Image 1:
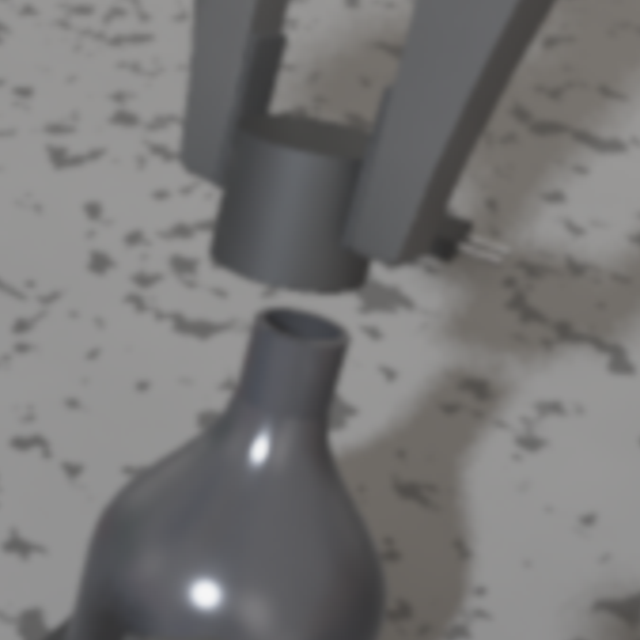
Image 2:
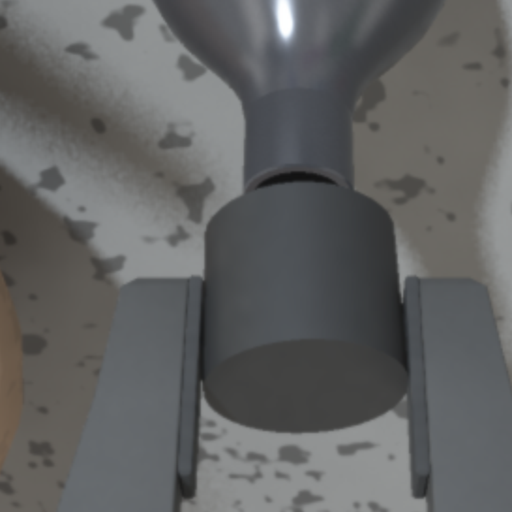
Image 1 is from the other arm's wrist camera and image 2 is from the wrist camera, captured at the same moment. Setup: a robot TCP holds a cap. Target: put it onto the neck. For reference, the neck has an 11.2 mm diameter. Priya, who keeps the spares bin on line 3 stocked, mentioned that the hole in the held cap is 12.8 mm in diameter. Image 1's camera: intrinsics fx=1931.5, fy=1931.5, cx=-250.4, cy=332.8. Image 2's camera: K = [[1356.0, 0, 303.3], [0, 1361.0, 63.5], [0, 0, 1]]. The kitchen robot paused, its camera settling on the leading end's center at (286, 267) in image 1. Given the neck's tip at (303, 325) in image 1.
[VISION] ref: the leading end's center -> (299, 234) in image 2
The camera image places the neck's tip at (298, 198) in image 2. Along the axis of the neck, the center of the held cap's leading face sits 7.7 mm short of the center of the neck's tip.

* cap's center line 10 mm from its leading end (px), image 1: (306, 182)
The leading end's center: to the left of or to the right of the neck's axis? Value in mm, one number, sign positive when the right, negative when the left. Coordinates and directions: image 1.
-3.4
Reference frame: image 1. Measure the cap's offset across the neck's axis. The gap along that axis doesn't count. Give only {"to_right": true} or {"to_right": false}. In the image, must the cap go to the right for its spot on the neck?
{"to_right": true}
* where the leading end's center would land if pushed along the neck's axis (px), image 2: (299, 166)
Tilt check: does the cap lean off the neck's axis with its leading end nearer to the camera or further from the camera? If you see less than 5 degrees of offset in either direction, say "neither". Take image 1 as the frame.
neither
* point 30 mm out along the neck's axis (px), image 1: (370, 74)
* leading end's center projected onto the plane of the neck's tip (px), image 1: (270, 329)
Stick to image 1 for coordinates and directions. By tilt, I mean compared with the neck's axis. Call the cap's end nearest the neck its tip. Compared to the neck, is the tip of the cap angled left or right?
Right.
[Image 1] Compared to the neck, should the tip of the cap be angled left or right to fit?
Left.
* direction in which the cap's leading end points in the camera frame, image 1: [-0.11, 0.93, 0.36]
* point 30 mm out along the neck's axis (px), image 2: (297, 493)
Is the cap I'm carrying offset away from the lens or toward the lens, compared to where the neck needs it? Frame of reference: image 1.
It's offset toward the lens.
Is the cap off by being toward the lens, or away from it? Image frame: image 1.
Toward the lens, 4.3 mm.
